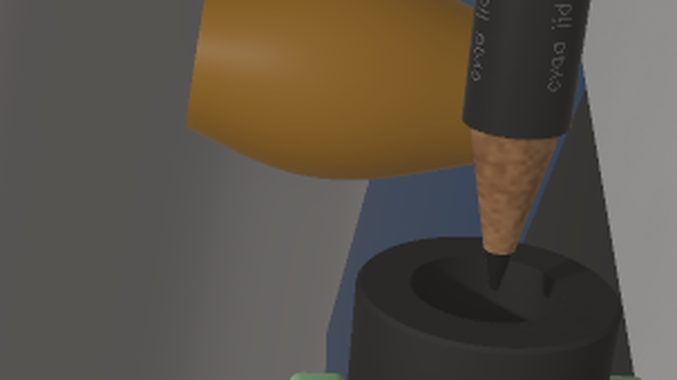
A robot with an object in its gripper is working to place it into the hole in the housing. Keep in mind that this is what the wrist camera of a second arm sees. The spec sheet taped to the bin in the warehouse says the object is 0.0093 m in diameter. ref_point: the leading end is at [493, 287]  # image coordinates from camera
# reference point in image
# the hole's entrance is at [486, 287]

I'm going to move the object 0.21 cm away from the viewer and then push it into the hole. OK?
Yes. It's already straight, so go ahead.
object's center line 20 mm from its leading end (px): [521, 80]
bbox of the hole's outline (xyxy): [409, 256, 564, 322]
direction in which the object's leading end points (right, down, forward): [0.01, 0.90, 0.44]
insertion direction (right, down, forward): [0.01, 0.90, 0.44]
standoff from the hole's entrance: 0.11 cm
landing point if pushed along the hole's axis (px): [492, 298]
